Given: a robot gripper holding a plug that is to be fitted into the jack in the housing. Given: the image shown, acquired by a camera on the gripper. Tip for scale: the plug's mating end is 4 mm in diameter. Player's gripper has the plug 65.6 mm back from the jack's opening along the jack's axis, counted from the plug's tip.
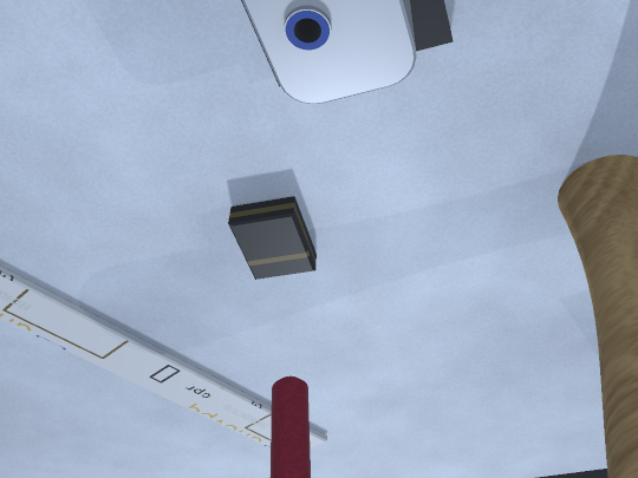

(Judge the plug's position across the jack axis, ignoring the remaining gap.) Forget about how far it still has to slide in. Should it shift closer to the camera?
Yes
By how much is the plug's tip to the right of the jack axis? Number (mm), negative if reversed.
1.4
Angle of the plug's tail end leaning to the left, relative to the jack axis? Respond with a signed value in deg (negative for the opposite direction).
-4
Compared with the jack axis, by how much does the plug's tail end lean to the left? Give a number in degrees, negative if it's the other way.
-4
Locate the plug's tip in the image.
(289, 384)
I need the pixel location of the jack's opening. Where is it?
(307, 30)
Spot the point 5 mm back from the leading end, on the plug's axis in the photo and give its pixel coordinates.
(290, 423)
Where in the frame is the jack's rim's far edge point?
(306, 42)
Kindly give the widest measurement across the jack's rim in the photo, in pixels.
28 px
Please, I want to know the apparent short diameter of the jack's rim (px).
24 px
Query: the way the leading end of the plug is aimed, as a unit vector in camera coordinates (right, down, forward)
[-0.07, -0.63, 0.77]
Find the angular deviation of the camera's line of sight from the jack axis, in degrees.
30°
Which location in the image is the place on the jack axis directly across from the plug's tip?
(279, 351)
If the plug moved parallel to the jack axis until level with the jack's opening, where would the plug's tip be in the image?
(313, 61)
